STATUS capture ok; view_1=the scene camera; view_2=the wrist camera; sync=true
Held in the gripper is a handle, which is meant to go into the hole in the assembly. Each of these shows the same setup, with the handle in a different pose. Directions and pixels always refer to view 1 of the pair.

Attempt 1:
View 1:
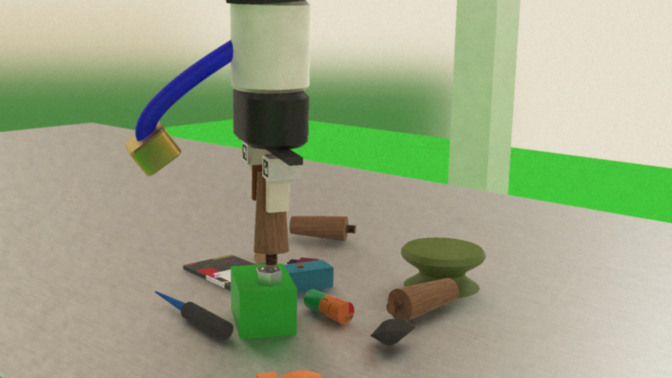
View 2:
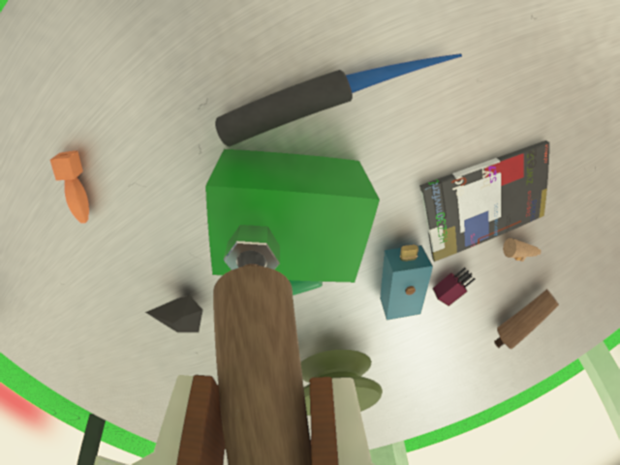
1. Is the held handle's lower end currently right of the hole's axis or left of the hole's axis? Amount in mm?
right, 2 mm
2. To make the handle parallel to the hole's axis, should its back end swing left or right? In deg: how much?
right, 0.4°
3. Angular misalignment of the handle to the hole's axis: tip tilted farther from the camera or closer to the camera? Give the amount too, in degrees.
closer, 6.8°
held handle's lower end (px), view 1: (271, 264)
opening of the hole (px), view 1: (268, 269)
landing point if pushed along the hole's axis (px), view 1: (271, 269)
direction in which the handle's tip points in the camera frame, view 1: [0.00, 1.00, 0.10]

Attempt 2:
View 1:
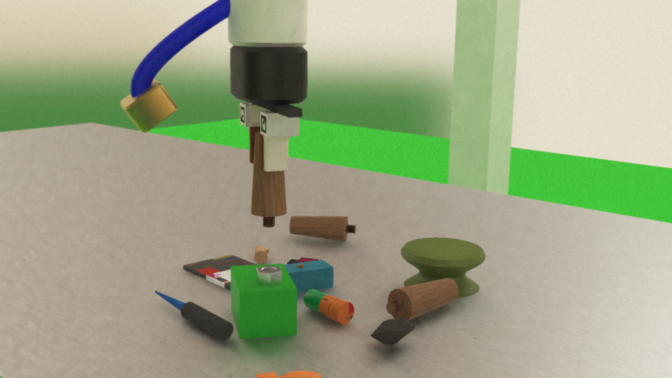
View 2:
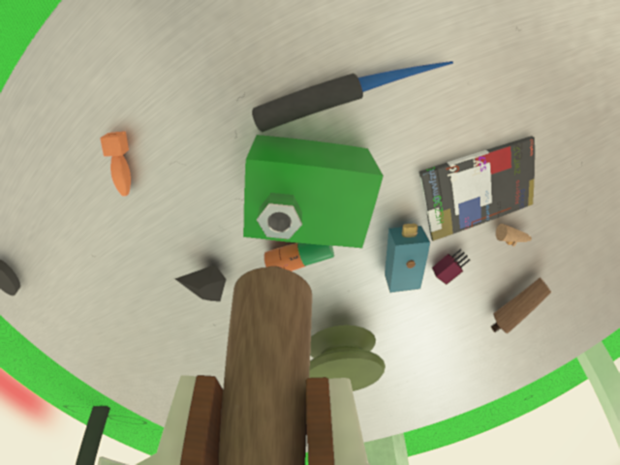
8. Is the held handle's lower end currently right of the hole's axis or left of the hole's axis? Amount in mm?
0 mm
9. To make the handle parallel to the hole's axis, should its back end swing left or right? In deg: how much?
0.0°
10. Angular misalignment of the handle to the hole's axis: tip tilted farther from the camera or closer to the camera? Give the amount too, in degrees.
0.0°
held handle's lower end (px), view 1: (268, 226)
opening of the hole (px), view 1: (268, 269)
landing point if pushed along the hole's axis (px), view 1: (268, 269)
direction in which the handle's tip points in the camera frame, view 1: [-0.02, 0.98, 0.21]

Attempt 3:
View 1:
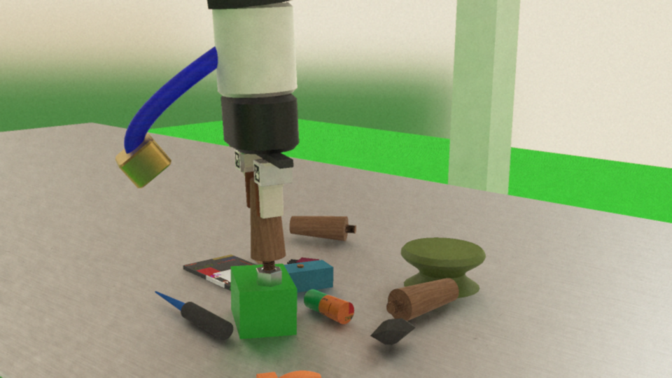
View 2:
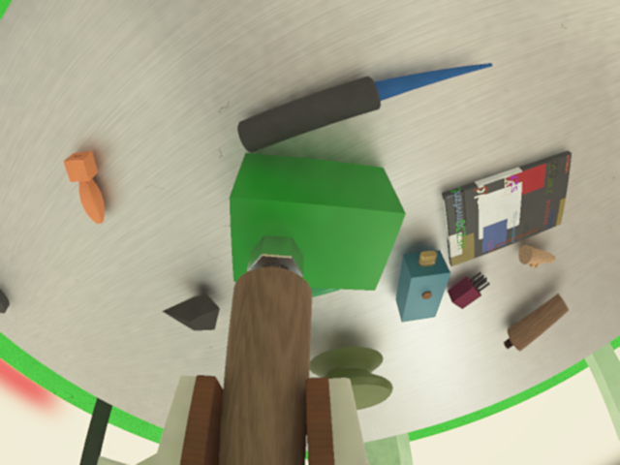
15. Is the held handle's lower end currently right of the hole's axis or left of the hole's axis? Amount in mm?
0 mm
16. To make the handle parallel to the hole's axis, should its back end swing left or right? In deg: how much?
right, 3.2°
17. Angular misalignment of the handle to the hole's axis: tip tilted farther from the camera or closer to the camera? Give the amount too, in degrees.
farther, 1.0°
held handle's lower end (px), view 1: (269, 268)
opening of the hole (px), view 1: (268, 269)
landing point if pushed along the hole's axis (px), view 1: (269, 269)
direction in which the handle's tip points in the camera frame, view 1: [0.04, 0.97, 0.24]

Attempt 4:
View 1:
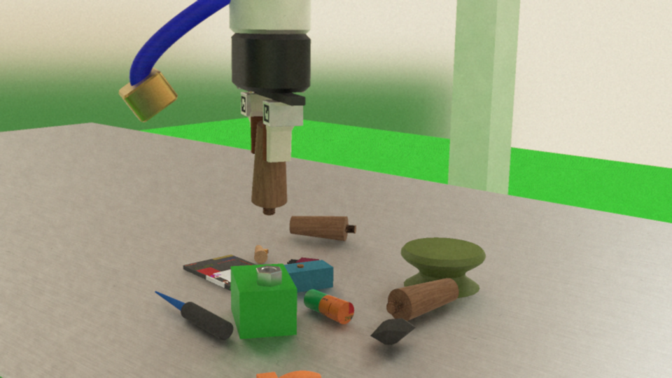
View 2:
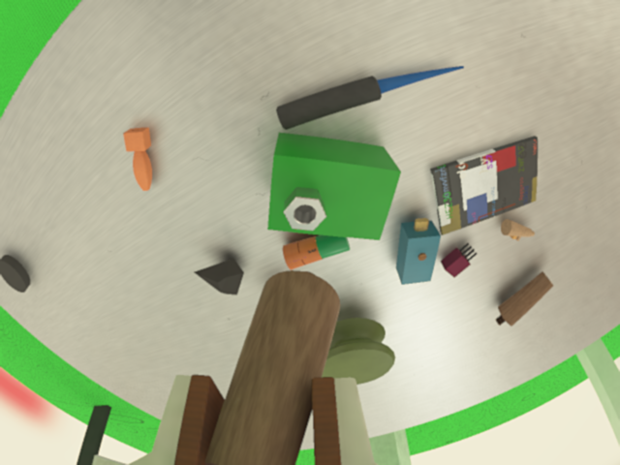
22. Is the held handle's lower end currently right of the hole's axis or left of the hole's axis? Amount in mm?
0 mm
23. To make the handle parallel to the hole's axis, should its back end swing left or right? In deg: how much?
left, 1.2°
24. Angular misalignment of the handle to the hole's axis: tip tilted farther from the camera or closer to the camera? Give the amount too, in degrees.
farther, 12.7°
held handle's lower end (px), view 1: (269, 212)
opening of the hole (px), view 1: (268, 269)
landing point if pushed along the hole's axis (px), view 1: (269, 269)
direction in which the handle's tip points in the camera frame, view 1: [-0.05, 0.91, 0.42]

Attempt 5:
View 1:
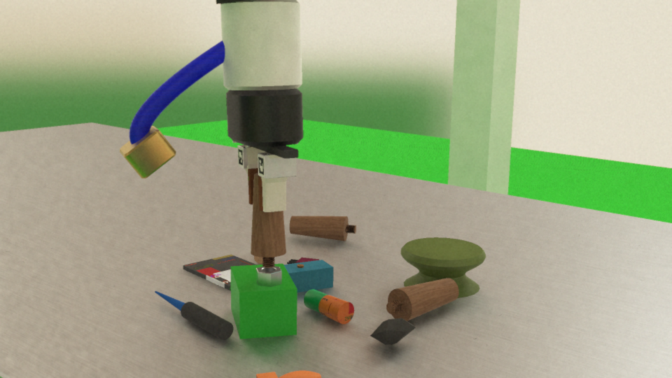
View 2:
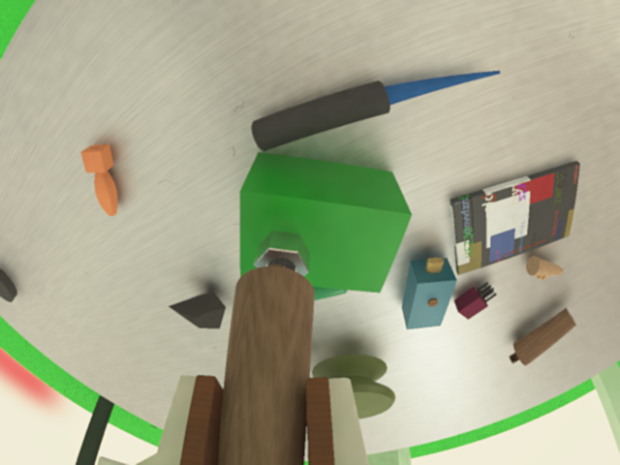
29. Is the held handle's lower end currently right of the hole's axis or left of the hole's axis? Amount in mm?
0 mm
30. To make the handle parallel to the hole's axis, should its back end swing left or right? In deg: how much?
right, 0.7°
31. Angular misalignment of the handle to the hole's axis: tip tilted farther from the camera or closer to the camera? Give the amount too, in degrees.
closer, 2.0°
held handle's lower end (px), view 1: (268, 266)
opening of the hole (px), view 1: (268, 269)
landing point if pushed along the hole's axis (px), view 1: (268, 269)
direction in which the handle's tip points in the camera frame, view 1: [0.00, 0.98, 0.18]
